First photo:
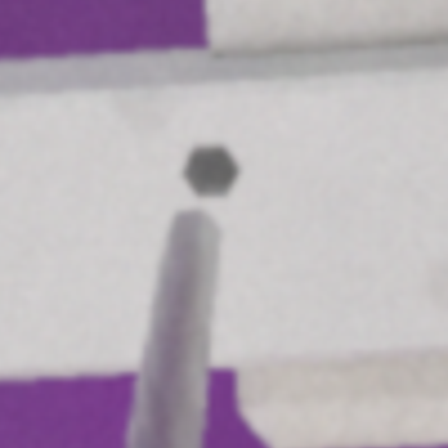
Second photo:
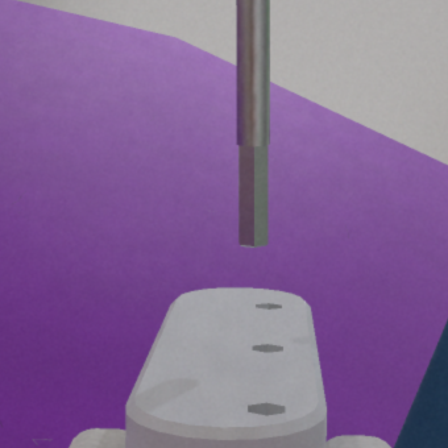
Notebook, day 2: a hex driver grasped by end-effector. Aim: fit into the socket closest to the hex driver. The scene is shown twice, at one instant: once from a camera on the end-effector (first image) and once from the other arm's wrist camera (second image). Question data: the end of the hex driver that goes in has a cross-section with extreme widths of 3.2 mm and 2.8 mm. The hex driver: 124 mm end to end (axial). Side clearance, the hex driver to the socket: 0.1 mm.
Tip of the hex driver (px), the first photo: (193, 233)
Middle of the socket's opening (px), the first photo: (210, 171)
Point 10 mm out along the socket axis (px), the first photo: (191, 202)
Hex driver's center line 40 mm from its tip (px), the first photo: (168, 413)
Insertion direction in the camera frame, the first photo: [0.11, -0.11, 0.99]
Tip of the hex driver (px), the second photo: (253, 244)
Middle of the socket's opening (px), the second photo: (267, 348)
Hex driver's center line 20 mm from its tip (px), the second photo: (253, 40)
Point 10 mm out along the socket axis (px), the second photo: (269, 249)
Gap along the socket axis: 10.4 mm
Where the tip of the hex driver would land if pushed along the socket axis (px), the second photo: (251, 347)
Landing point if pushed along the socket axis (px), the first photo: (213, 199)
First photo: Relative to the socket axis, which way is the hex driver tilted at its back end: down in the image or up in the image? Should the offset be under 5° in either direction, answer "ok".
ok
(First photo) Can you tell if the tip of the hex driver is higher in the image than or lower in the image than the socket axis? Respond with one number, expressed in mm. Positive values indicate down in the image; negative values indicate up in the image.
1.7
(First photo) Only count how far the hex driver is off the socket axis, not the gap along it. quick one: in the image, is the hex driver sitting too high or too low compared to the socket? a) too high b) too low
b
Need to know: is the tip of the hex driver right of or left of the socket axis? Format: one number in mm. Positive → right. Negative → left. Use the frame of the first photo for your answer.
0.1
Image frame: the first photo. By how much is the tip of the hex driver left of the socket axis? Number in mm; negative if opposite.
-0.1
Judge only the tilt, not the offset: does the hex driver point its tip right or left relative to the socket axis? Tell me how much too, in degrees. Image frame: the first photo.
Left, 5°
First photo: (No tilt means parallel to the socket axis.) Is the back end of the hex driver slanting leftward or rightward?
It slants rightward.
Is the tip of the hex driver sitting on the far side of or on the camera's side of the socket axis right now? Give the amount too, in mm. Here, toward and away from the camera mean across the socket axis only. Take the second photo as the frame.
0.0 mm
